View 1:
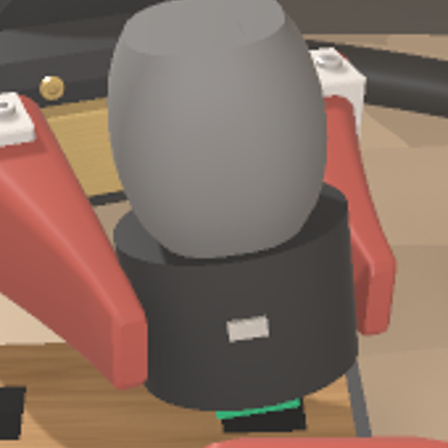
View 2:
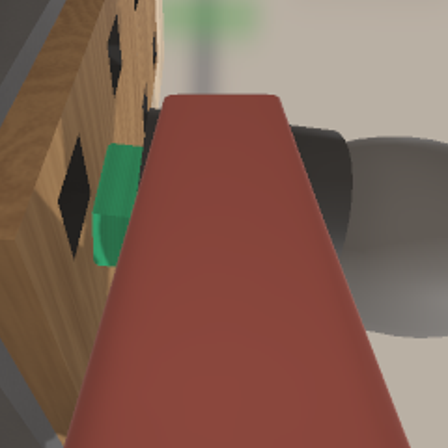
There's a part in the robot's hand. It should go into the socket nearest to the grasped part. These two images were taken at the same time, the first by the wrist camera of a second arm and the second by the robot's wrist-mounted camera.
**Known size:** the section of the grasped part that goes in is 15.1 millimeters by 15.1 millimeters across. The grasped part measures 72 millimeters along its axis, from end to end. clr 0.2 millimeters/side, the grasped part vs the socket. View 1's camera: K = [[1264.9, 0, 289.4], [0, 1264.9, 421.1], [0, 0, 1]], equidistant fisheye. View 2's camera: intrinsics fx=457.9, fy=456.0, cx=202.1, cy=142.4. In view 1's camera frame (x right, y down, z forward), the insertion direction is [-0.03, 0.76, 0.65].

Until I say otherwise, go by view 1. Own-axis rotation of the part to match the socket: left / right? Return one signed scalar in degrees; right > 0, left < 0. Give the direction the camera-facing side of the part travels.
-3
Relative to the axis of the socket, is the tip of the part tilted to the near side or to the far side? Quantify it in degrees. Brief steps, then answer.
If it were straight, the part would be seen about 51° from end-on
It's seen about 51° from end-on
Its tail end leans 51 - 51 = 0°
Final answer: 0 degrees
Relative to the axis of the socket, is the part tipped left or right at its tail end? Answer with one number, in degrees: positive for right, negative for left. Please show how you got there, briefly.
Tip at [254, 388]
50 mm back along its center line: [220, 148]
If it were straight, that would be at [258, 147]
The difference has a component of 37.3 px left
At about 6.22 px/mm, that's 37.3 / 6.22 = 6.0 mm
Its tail end leans asin(6.0 / 50) = 7° that way, so its tip points right
Final answer: -7
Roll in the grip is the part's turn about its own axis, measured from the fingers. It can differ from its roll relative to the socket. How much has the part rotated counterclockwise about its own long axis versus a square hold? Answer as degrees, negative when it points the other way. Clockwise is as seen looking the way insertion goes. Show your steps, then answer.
Across its tip, its midline runs from [215, 394] to [292, 382]
Square in the fingers, that would run from [217, 400] to [289, 376]
So it's rolled about 16° clockwise
Final answer: -16
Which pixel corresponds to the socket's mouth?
[262, 405]
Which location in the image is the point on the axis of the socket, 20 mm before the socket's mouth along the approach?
[264, 317]
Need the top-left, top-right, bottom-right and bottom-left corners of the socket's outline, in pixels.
[219, 380], [300, 378], [307, 431], [222, 433]
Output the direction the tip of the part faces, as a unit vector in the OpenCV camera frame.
[0.09, 0.75, 0.65]
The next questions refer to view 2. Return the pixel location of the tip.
[100, 203]
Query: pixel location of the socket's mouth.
[76, 196]
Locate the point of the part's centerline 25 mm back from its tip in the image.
[243, 218]
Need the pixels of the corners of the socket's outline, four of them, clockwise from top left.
[78, 132], [90, 193], [74, 261], [57, 201]
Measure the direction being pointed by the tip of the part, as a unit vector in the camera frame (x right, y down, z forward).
[-0.99, -0.12, -0.09]
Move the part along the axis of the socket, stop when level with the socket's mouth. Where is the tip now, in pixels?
[77, 203]
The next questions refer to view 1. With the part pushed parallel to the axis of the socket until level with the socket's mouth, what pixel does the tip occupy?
[253, 404]
